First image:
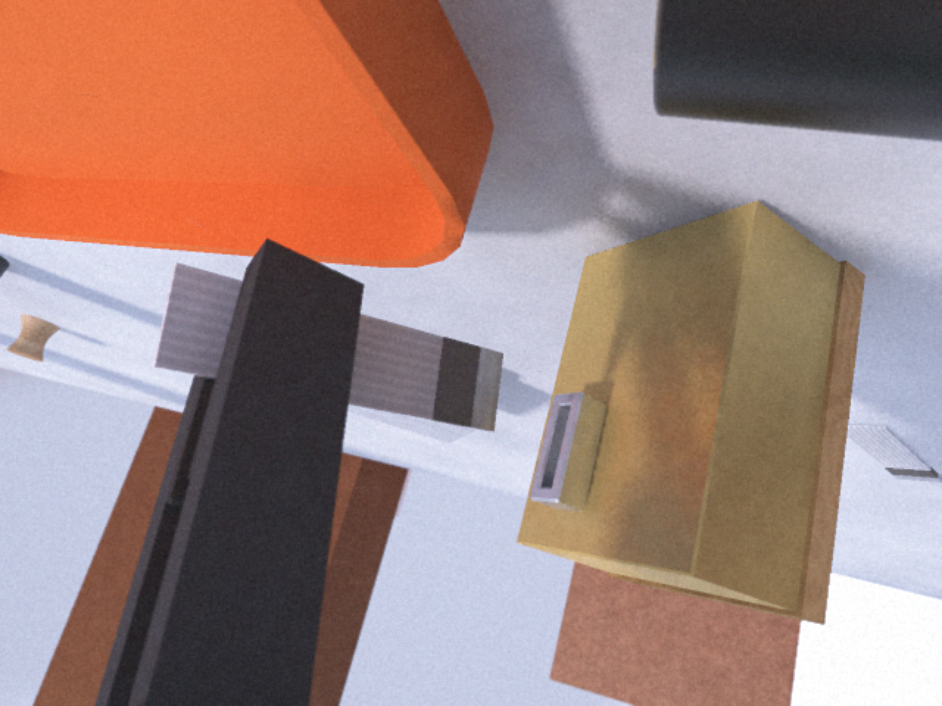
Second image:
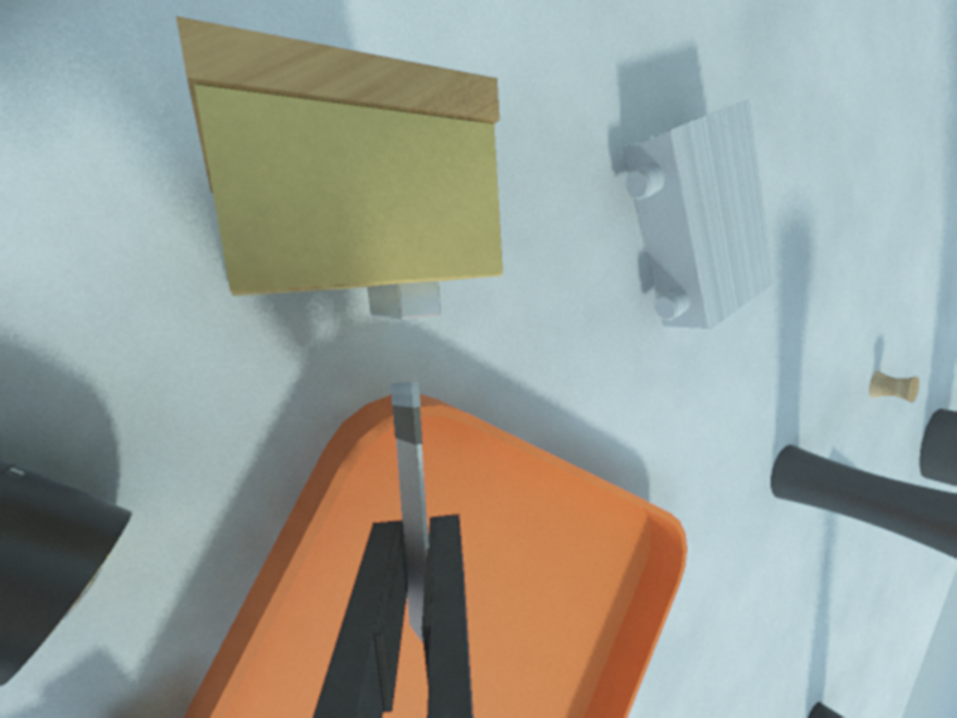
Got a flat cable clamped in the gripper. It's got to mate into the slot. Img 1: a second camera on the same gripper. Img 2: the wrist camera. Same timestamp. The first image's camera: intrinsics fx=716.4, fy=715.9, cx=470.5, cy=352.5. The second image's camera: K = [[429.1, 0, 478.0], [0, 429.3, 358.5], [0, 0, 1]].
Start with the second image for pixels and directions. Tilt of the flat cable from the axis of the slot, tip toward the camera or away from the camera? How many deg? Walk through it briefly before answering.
Tip at (403, 382)
30 mm back along its center line: (416, 559)
If it were straight, that would be at (420, 541)
The difference has a component of 19.8 px toward the camera
At about 3.37 px/mm, that's 19.8 / 3.37 = 5.9 mm
Its tail end leans asin(5.9 / 30) = 11° that way, so its tip points away from the camera
Final answer: away, 11 deg
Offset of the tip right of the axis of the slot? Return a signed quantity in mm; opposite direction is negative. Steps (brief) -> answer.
Tip at (403, 382), slot at (403, 315)
Gap along the axis ≈ 11.5 mm
Pushed straight in, it lands at (396, 315)
Its miss has a component of 6.5 px left
Scale that way ≈ 6.24 px/mm
Offset = 6.5 / 6.24 = 1.0 mm
Final answer: -1.0
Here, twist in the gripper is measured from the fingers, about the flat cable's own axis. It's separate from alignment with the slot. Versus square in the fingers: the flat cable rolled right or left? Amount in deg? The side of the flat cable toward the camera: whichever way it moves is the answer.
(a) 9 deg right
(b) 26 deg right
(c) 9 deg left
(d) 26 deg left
b
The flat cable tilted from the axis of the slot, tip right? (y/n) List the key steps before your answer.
Tip at (403, 382)
30 mm back along its center line: (416, 559)
If it were straight, that would be at (420, 541)
The difference has a component of 5.3 px left
At about 5.77 px/mm, that's 5.3 / 5.77 = 0.9 mm
Its tail end leans asin(0.9 / 30) = 2° that way, so its tip points right
Final answer: yes
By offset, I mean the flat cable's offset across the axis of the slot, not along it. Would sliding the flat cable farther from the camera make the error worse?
Yes
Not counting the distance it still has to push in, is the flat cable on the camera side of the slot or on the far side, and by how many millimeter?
On the far side, 3.6 mm.
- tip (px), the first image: (496, 392)
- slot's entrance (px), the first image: (554, 445)
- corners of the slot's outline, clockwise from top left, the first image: (558, 405), (569, 404), (550, 487), (539, 486)
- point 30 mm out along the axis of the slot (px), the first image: (370, 368)
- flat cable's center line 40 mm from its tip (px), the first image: (199, 322)
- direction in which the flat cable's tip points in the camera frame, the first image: [0.78, 0.21, 0.59]
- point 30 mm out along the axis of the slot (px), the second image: (421, 491)
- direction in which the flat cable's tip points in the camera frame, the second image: [-0.08, -1.00, 0.02]
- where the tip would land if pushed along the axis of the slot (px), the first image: (559, 419)
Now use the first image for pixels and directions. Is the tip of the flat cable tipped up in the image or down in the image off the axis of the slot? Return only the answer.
up
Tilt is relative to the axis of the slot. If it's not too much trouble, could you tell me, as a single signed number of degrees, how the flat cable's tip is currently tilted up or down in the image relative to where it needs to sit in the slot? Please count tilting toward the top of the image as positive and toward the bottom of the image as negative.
+8°
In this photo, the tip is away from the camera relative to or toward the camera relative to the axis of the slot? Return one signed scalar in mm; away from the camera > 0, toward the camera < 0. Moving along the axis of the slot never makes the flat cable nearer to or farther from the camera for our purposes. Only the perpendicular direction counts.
1.2
